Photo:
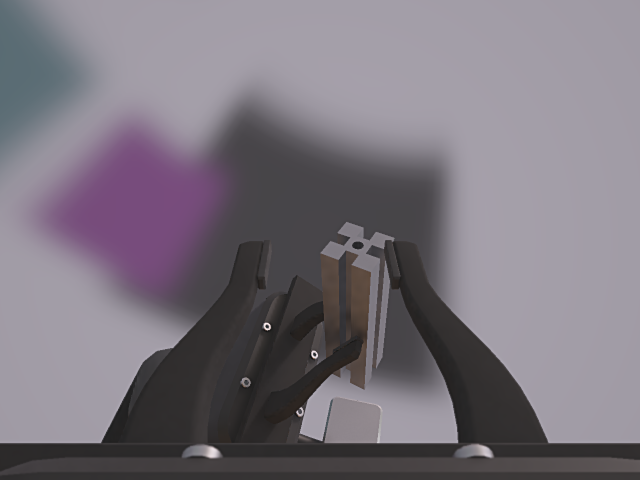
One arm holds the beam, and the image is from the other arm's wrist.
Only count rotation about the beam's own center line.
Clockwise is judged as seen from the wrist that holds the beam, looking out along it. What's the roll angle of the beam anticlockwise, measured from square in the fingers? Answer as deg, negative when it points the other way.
18
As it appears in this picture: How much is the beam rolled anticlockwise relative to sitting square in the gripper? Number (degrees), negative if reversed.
-18
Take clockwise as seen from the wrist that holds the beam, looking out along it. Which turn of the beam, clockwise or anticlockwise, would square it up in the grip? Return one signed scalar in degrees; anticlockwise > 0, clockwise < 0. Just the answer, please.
-18
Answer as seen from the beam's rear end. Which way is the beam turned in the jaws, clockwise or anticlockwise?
Anticlockwise
